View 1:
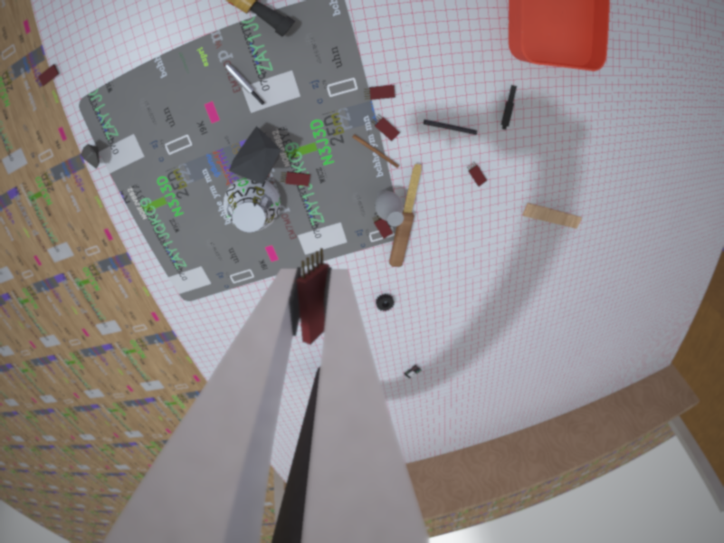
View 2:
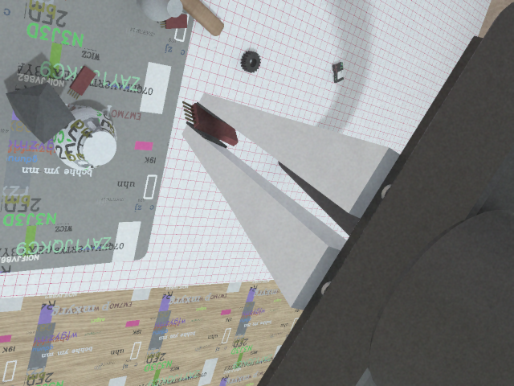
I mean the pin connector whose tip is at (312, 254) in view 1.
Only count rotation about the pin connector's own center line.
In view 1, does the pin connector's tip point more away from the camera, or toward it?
toward
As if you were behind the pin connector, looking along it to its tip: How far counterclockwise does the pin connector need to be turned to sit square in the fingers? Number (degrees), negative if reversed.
-29
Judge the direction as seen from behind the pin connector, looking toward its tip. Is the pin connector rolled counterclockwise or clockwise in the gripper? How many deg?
counterclockwise, 29 deg
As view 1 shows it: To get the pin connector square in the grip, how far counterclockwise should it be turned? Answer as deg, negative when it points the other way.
29
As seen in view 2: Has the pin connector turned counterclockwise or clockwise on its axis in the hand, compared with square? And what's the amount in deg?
clockwise, 29 deg
